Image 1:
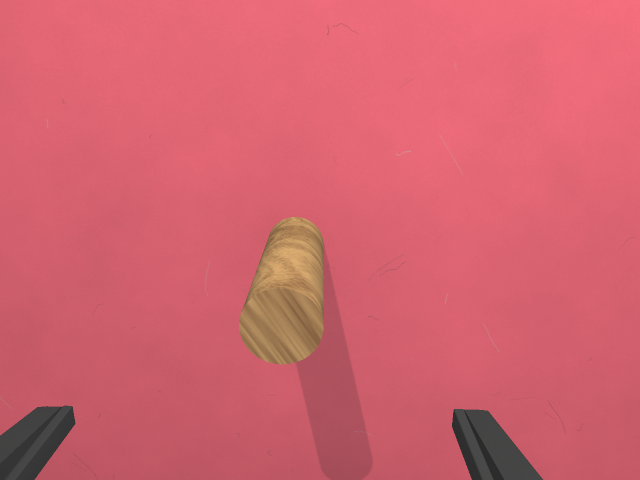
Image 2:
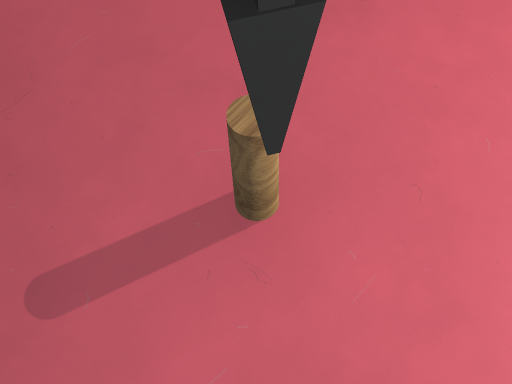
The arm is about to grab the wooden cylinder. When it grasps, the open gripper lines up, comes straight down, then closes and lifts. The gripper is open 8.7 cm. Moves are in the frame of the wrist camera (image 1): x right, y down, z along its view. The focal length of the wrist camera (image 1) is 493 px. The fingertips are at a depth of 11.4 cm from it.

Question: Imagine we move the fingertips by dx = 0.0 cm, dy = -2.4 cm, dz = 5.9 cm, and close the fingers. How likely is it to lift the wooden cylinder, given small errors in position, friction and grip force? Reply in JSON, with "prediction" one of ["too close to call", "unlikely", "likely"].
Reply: {"prediction": "likely"}

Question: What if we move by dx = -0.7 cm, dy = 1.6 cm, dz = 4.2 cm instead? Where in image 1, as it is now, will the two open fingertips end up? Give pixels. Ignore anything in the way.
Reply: [119, 418] and [394, 420]

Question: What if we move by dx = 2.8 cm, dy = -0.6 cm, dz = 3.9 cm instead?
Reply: [228, 351] and [509, 353]

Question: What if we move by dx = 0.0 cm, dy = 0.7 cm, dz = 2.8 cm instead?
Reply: [123, 402] and [425, 405]
